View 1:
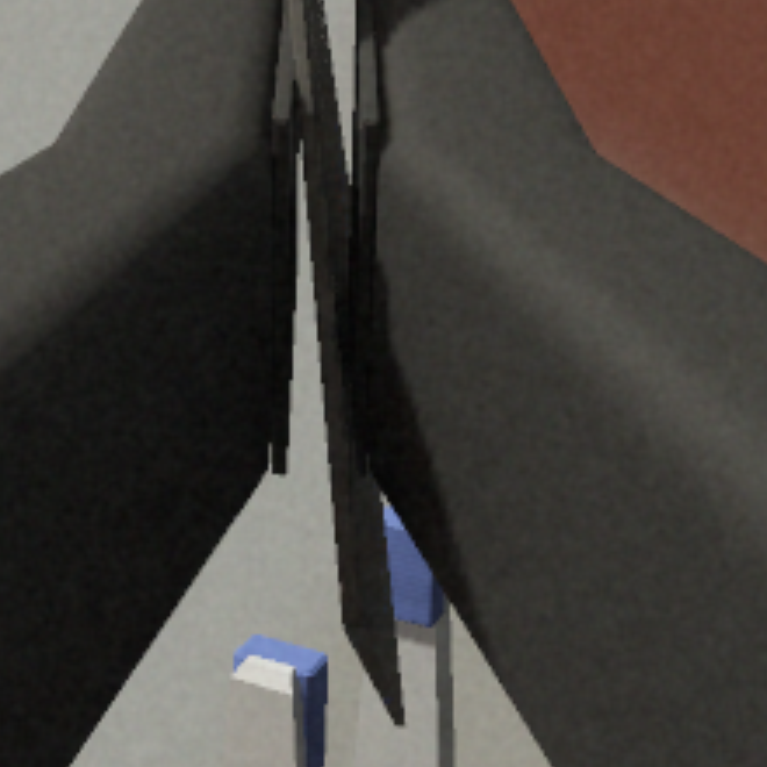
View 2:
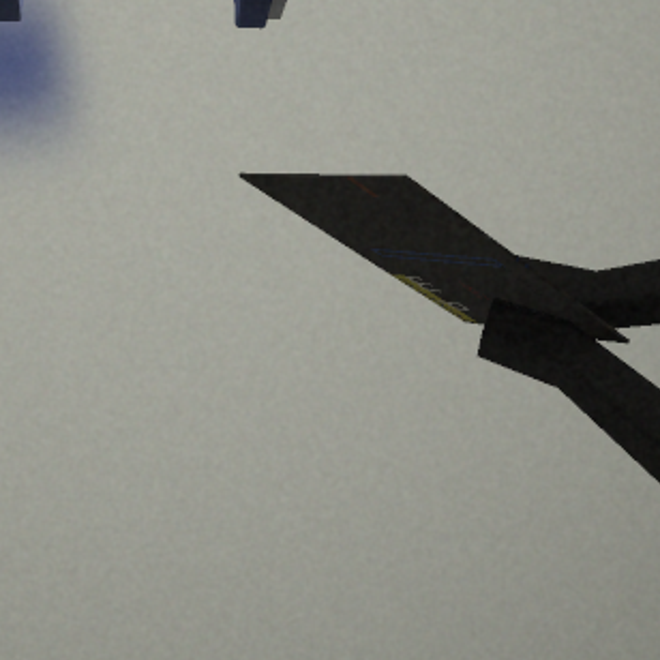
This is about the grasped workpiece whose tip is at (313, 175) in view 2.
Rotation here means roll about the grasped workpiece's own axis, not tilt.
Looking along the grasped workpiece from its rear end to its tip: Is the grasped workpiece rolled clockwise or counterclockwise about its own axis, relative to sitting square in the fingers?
Counterclockwise

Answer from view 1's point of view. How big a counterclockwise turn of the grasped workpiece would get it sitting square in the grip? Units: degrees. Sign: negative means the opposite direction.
-6.0

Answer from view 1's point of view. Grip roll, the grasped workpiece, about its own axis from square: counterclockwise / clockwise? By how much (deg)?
Counterclockwise, 6.0°

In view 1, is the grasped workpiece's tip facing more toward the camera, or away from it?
Away

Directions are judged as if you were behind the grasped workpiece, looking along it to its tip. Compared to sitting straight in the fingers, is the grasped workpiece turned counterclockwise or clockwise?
Counterclockwise
